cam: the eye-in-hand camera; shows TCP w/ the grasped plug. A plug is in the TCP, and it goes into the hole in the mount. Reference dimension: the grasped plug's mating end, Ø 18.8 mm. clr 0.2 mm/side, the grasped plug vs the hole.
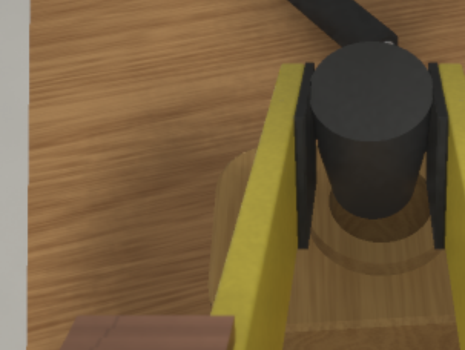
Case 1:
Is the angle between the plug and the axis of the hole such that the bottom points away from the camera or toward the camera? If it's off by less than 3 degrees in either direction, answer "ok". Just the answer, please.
away

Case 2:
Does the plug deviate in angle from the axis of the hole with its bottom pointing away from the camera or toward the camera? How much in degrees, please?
away, 9 degrees

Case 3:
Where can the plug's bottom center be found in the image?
(373, 182)

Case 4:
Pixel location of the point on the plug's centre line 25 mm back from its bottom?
(371, 101)

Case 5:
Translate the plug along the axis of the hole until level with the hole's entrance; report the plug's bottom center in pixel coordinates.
(373, 191)

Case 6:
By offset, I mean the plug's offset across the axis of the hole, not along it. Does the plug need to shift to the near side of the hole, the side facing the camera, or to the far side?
near

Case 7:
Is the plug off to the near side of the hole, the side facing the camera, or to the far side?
far

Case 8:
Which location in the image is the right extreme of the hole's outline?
(433, 200)

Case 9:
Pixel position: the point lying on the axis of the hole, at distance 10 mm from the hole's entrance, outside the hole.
(381, 163)

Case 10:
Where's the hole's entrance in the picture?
(381, 199)

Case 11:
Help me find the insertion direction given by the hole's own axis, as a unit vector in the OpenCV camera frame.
[0.00, 0.75, 0.67]

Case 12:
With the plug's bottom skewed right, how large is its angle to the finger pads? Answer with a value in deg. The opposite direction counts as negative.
1

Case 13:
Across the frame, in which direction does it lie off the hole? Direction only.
left

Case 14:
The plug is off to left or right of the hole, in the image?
Left

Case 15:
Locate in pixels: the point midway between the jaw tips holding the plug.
(371, 121)

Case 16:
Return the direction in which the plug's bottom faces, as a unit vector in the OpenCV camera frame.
[0.02, 0.64, 0.77]
